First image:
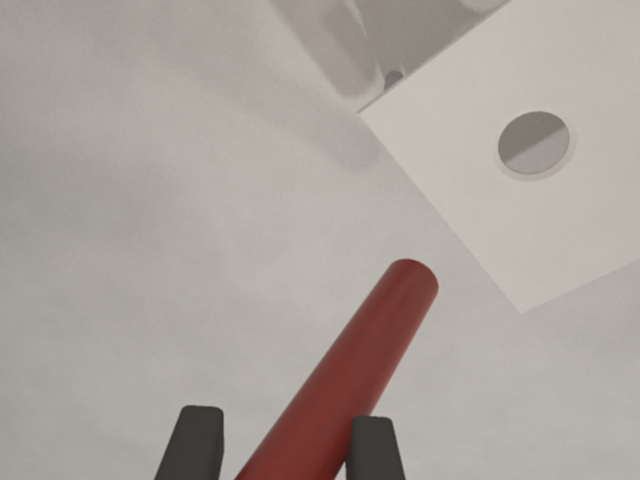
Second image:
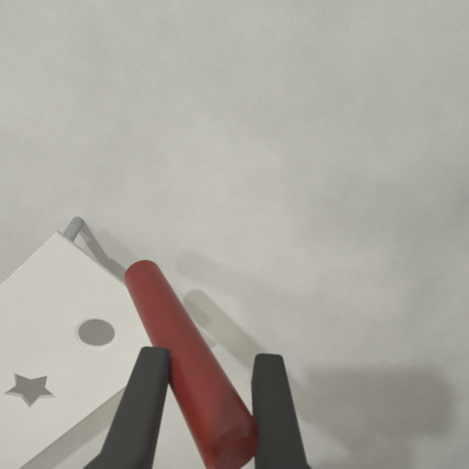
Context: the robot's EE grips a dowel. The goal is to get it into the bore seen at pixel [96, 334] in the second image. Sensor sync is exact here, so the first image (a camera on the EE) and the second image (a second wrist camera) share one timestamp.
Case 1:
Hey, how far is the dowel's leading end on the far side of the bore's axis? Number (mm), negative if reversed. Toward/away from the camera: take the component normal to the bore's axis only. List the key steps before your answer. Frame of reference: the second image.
The second image: leading end at [141, 274], bore at [96, 334]
The first image: leading end at [413, 279], bore at [533, 145]
Let g be the gap along the axis, d the offset away from the second image's camera, and s the offset to the right in the second image
s ≈ 10.9 mm
In the second image it looks -23.9 mm out along the axis: 0.66 g + 0.75 d - 0.04 s = -23.9
In the first image it looks 17.2 mm out along the axis: 0.45 g - 0.55 d - 0.7 s = 17.2
Solving: g = 8.2 mm, d = -38.5 mm
Answer: -38.5
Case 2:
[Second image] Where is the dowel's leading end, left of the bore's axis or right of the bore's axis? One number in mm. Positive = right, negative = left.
10.9
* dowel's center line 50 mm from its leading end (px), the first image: [317, 429]
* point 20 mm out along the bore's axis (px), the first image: [554, 188]
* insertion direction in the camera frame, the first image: [0.13, -0.55, 0.83]
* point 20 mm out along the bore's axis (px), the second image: [85, 370]
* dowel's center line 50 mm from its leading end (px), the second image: [190, 367]
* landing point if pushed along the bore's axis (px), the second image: [143, 263]
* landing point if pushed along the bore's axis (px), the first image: [413, 260]
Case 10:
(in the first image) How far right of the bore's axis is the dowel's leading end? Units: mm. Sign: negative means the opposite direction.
-31.5
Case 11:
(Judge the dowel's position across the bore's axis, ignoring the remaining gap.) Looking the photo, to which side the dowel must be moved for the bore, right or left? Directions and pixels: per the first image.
Right
